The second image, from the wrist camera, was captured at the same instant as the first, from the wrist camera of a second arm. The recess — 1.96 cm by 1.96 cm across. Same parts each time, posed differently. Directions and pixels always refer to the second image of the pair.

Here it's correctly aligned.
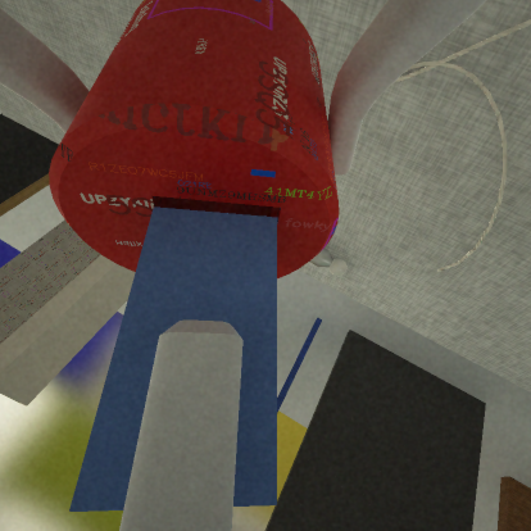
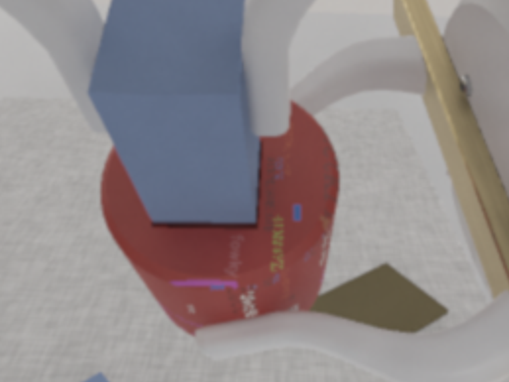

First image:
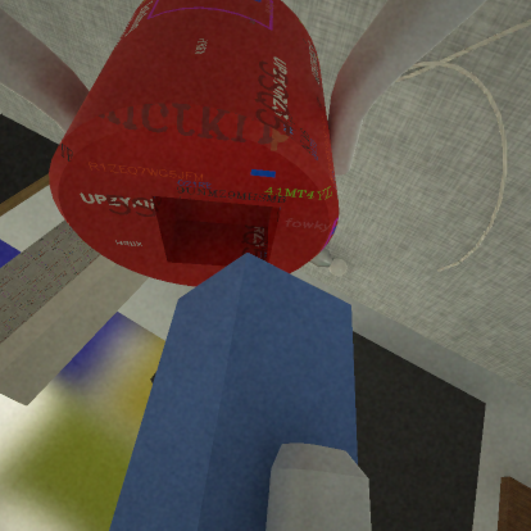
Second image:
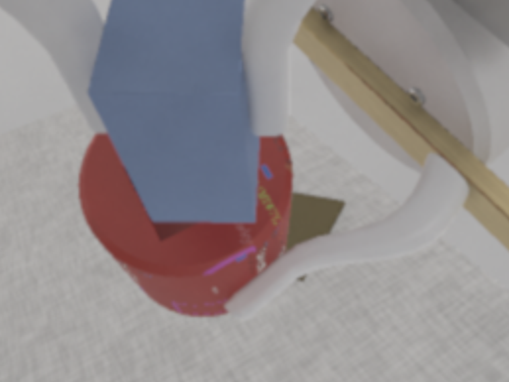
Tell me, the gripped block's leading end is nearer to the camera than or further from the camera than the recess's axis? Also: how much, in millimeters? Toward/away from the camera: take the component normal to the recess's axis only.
7.0 mm nearer

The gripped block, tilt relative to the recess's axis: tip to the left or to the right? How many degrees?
0°

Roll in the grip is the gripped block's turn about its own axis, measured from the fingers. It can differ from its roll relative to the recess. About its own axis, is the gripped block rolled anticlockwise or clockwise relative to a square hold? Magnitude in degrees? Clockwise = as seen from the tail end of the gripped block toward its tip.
0°

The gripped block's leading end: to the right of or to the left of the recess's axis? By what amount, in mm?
4.9 mm right

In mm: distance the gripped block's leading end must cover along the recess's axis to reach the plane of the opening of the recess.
13.1 mm
